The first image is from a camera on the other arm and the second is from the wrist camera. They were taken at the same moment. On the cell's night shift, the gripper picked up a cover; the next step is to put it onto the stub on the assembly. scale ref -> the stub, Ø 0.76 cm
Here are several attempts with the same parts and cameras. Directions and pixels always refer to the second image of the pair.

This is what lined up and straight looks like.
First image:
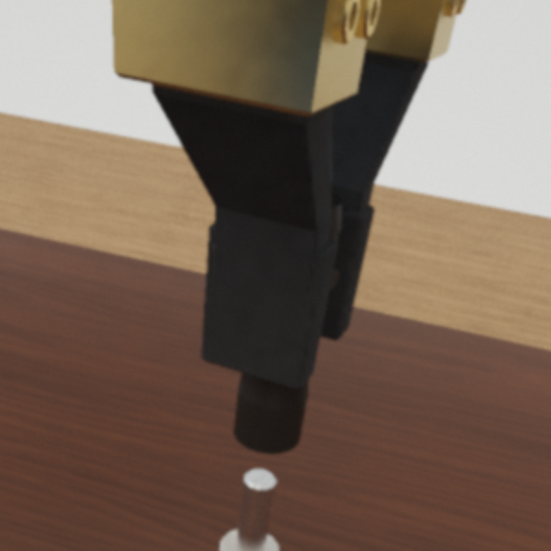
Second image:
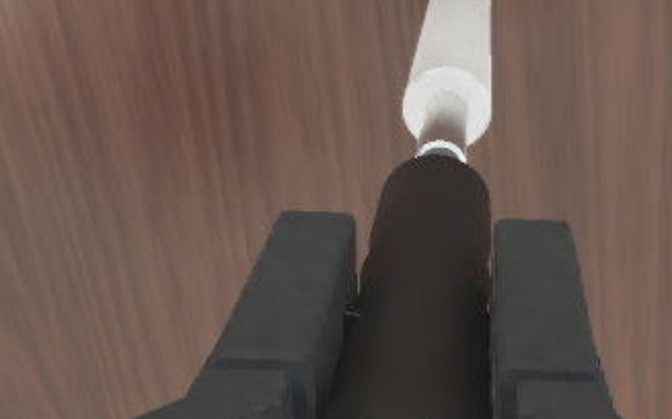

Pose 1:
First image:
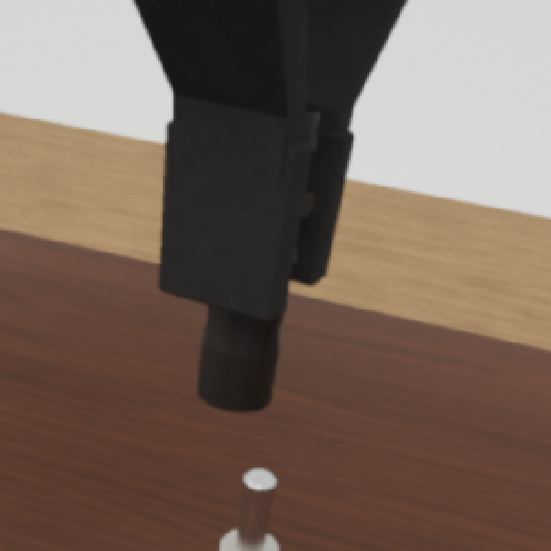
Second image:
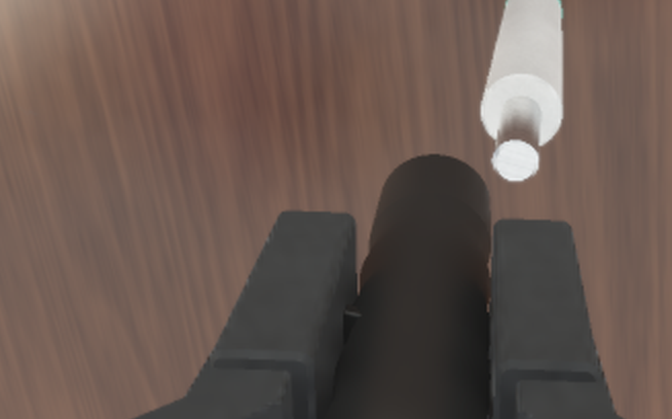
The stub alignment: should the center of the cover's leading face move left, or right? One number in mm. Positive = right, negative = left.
10.4
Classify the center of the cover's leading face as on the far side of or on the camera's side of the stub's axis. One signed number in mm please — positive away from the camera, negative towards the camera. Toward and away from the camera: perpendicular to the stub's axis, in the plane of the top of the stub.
-3.4
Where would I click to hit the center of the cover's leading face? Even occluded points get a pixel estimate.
(435, 203)
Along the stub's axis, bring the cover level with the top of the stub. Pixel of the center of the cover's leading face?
(456, 132)

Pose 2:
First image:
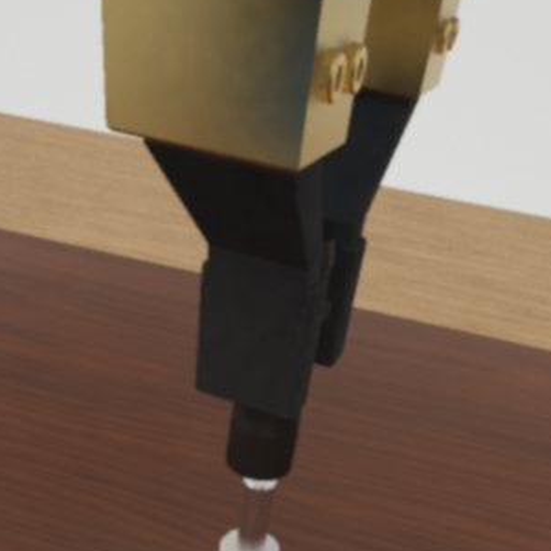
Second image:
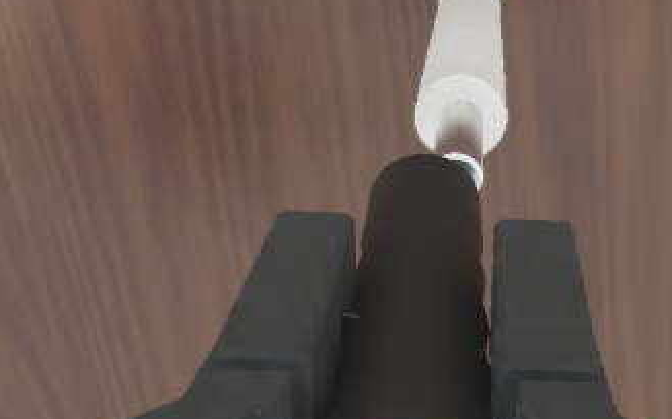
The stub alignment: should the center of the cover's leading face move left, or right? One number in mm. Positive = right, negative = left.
3.9
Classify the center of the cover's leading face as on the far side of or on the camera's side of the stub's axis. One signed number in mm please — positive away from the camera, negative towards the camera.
0.6
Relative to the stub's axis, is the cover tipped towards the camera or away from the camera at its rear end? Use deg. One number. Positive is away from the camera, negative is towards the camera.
0
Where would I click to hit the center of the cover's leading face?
(424, 203)
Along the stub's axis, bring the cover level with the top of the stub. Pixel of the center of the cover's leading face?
(428, 180)

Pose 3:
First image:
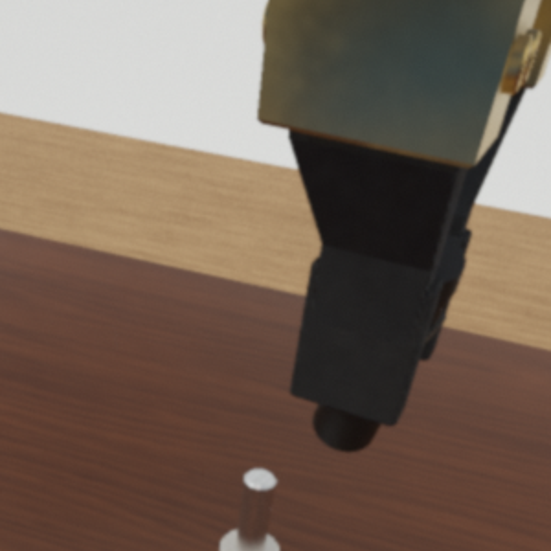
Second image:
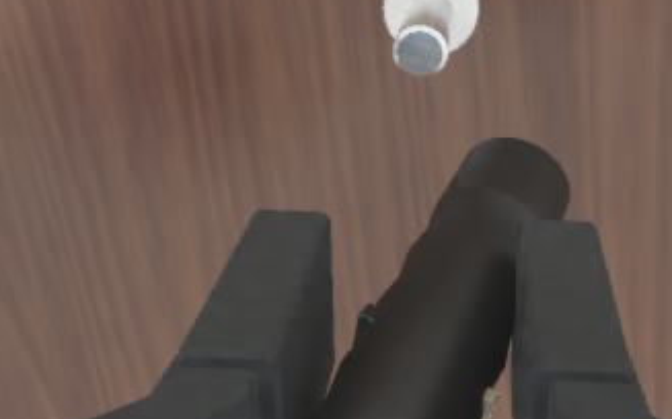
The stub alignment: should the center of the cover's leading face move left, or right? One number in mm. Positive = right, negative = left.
-13.9
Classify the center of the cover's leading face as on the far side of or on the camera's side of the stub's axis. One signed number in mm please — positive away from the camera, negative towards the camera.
13.4
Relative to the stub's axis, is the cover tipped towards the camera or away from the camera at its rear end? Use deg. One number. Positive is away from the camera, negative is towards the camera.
12
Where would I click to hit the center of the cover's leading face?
(515, 183)
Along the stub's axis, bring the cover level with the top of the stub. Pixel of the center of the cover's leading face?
(512, 148)
